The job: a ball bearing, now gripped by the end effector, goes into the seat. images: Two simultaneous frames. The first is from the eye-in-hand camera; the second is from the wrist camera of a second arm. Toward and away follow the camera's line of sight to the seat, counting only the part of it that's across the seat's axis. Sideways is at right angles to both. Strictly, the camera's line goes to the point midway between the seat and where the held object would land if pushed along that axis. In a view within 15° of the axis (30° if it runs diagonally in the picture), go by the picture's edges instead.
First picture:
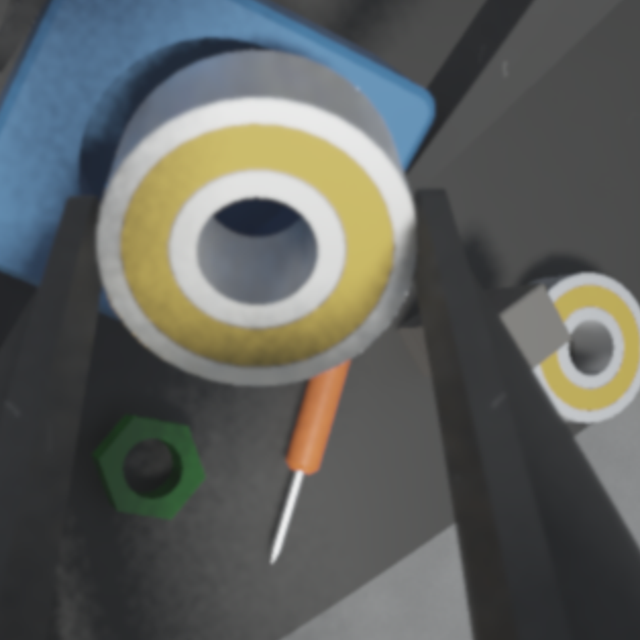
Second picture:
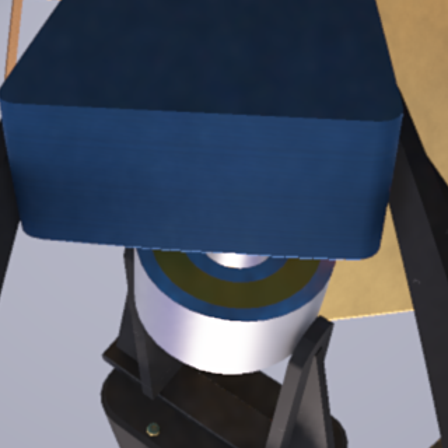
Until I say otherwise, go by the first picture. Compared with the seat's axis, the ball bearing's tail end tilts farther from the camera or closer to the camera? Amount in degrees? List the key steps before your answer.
Leading end at (257, 188)
20 mm back along its center line: (257, 245)
If it were straight, that would be at (280, 231)
The difference has a component of 3.1 px farther from the camera
At about 6.53 px/mm, that's 3.1 / 6.53 = 0.5 mm
Its tail end leans asin(0.5 / 20) = 1° that way, so its leading end points closer to the camera
So: Farther, 1°
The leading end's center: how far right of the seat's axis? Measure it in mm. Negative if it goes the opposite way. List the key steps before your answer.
Leading end at (257, 188), seat at (211, 168)
Gap along the axis ≈ 16.0 mm
Pushed straight in, it lands at (241, 160)
Its miss has a component of 30.7 px right
Scale that way ≈ 5.83 px/mm
Offset = 30.7 / 5.83 = 5.3 mm
So: +5.3
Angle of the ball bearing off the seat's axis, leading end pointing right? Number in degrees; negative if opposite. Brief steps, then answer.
Leading end at (257, 188)
20 mm back along its center line: (257, 245)
If it were straight, that would be at (280, 231)
The difference has a component of 27.0 px left
At about 7.09 px/mm, that's 27.0 / 7.09 = 3.8 mm
Its tail end leans asin(3.8 / 20) = 11° that way, so its leading end points right
So: +11
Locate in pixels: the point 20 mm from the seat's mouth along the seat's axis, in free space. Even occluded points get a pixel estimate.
(228, 205)
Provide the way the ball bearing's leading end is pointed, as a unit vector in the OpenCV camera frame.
[0.01, -0.43, 0.90]
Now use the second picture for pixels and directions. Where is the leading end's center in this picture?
(237, 236)
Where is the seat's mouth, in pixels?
(220, 168)
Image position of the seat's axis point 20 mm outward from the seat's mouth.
(220, 238)
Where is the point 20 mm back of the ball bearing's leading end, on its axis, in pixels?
(228, 288)
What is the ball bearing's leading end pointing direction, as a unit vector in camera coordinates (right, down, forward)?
[0.08, -0.75, -0.66]
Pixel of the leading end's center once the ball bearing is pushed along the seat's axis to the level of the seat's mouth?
(238, 179)
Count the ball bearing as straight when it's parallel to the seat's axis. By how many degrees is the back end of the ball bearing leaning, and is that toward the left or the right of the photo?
5°, toward the left.
